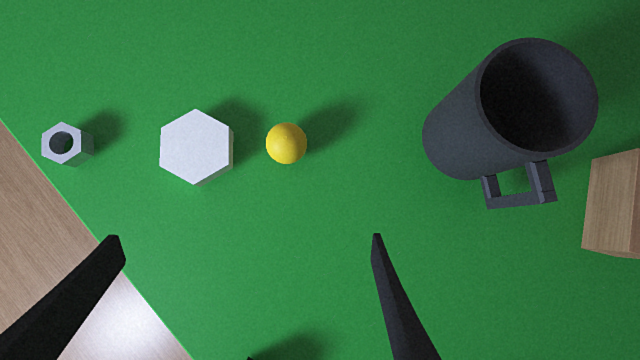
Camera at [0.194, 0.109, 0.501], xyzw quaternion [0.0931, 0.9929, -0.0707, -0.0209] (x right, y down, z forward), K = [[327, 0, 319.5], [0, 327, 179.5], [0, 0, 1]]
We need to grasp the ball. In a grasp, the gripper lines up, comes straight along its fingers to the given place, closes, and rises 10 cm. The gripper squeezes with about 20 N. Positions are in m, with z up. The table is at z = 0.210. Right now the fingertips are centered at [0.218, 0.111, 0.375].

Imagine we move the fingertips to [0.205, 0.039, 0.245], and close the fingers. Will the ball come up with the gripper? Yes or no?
No

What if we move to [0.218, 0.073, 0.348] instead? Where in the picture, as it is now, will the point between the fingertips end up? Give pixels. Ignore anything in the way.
[246, 163]
